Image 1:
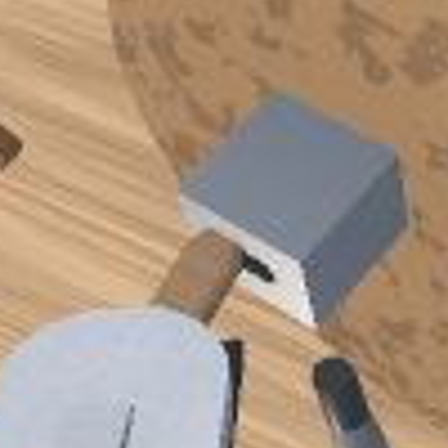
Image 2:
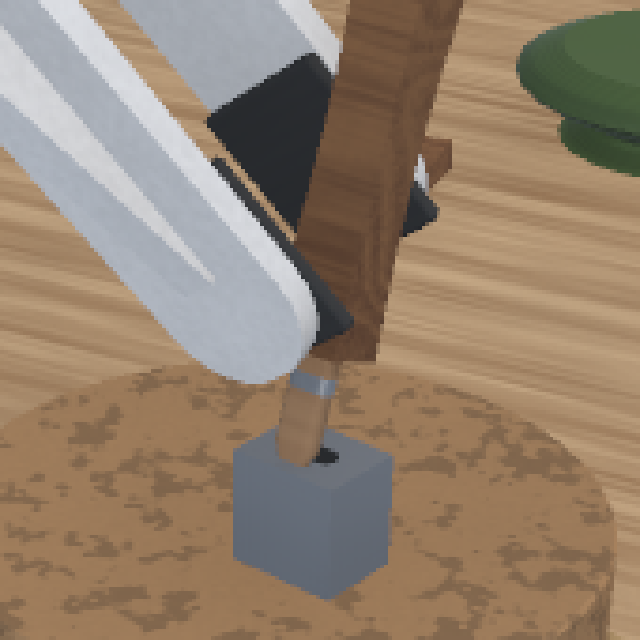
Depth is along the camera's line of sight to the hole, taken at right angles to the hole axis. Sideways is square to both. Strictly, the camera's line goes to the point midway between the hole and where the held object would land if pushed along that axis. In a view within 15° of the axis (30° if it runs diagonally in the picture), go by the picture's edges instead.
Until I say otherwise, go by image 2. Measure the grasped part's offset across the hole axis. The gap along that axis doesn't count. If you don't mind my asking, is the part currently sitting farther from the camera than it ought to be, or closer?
closer
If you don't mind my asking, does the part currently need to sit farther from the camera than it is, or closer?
farther
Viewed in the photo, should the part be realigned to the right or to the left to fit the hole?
Right
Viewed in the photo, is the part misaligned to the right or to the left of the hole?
Left
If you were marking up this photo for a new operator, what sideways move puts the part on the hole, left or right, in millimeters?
Right, 1 mm
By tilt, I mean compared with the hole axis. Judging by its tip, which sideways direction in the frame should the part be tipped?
Right
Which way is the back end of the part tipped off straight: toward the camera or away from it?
The back end is tipped away from the camera.
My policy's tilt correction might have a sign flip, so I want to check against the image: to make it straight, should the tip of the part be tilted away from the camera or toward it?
The tip should be tilted away from the camera.
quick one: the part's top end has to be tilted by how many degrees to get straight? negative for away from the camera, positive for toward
+17°
